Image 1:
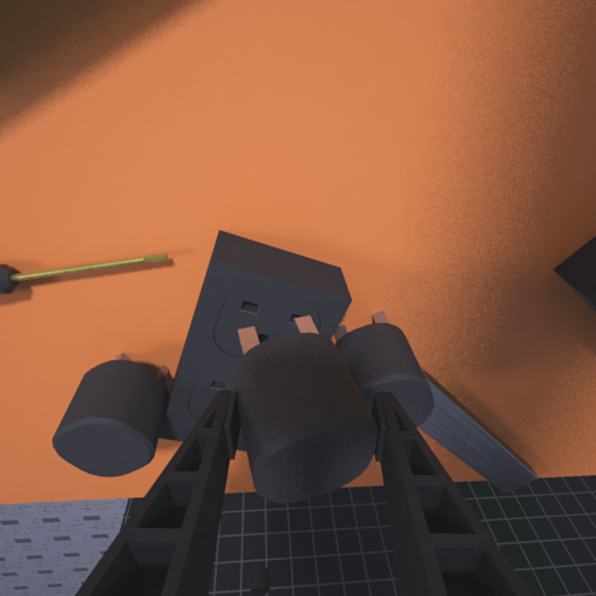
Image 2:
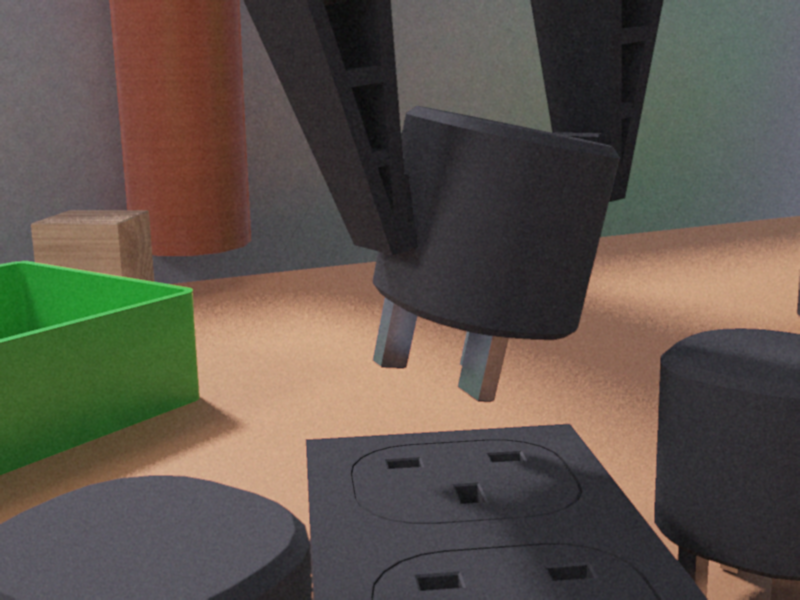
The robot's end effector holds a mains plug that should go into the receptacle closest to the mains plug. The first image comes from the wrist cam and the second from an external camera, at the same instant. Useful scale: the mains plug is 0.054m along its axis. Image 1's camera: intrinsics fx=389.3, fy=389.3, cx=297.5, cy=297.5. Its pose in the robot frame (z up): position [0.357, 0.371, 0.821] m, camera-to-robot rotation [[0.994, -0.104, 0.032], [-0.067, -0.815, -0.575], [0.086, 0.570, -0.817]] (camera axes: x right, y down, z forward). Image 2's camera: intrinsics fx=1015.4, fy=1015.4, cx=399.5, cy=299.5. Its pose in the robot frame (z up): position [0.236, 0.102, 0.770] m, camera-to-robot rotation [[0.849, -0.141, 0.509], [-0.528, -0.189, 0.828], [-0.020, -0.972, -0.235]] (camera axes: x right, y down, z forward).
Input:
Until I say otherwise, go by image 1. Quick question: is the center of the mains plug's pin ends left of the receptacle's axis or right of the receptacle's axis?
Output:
right
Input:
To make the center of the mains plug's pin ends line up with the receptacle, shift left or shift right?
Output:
left
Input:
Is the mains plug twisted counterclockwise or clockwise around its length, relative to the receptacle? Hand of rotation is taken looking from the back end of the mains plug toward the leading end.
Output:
counterclockwise
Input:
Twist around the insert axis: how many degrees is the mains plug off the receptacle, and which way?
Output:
22°, counterclockwise
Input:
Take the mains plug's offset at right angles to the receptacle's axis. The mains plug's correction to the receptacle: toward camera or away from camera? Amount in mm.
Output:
Away from camera, 8 mm.
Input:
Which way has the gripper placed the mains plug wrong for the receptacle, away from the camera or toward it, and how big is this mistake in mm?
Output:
Toward the camera, 8 mm.
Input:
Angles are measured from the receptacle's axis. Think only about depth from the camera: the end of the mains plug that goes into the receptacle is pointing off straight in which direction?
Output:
Toward the camera
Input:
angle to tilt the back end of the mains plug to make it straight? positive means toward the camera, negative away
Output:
+4°
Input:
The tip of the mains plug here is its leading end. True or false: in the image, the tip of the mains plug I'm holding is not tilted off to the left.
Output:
False
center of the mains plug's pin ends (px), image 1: x=275, y=342
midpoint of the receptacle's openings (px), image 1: x=267, y=330
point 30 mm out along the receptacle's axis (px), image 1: x=268, y=380
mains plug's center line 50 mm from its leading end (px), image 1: x=315, y=456
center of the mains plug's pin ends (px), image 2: x=455, y=383
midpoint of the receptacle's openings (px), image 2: x=463, y=477
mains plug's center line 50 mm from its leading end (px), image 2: x=508, y=144
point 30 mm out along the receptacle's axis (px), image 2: x=462, y=335
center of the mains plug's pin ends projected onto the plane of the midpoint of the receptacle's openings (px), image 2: x=456, y=461
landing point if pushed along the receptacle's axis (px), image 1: x=273, y=316
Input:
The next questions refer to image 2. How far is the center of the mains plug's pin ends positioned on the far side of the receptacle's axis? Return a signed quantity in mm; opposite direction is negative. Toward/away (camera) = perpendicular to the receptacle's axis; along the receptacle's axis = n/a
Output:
8
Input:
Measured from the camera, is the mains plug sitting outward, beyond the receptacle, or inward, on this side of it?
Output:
Outward
